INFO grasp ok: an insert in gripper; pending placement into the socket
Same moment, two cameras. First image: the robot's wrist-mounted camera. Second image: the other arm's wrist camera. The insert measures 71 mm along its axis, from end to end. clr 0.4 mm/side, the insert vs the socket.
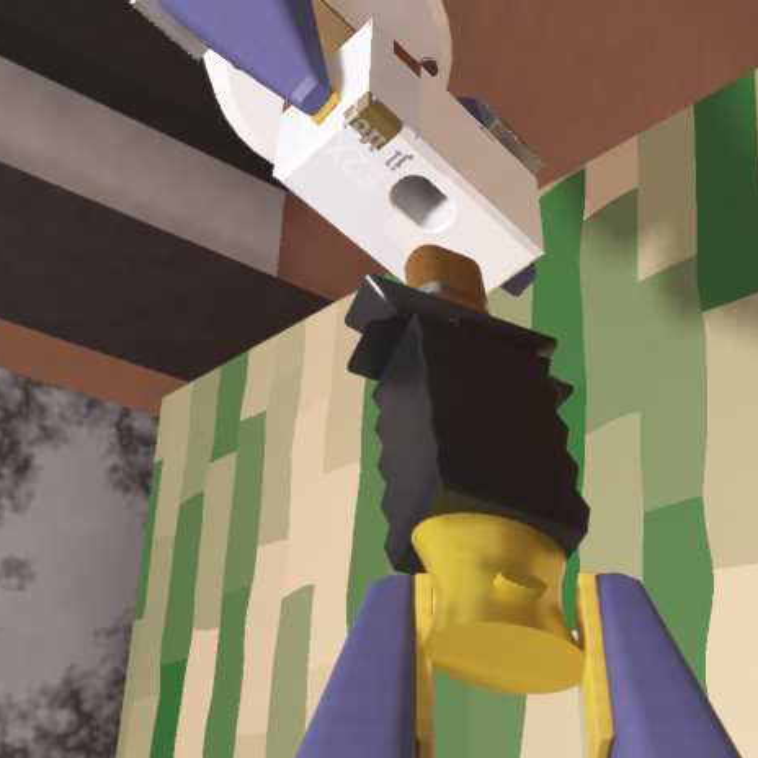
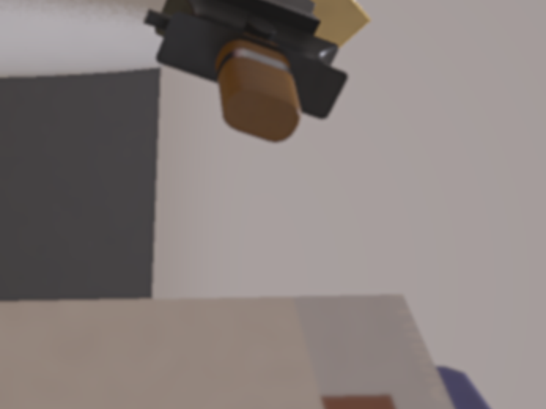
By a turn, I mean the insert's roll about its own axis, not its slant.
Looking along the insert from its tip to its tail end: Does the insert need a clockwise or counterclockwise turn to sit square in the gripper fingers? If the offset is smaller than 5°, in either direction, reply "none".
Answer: clockwise
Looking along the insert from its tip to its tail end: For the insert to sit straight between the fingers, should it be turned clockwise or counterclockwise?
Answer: clockwise
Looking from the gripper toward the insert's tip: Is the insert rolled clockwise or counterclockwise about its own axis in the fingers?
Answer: clockwise
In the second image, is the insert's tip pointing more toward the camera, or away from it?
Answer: toward
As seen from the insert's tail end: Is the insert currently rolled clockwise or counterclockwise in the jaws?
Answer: clockwise
